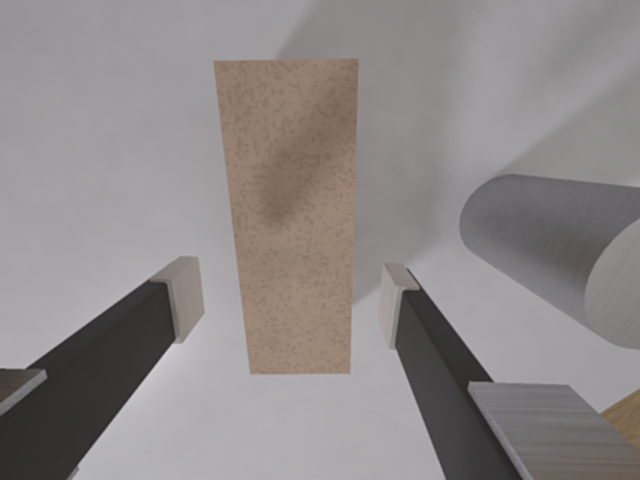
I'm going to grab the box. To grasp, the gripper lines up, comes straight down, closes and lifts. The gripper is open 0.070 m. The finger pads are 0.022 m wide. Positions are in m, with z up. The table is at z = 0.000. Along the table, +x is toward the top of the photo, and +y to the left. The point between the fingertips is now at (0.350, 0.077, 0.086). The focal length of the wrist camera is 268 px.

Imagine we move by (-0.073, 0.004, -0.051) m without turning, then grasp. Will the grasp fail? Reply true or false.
false

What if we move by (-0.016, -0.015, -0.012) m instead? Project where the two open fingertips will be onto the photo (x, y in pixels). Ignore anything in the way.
(250, 305) and (403, 310)

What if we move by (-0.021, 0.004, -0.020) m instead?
(217, 304) and (361, 309)
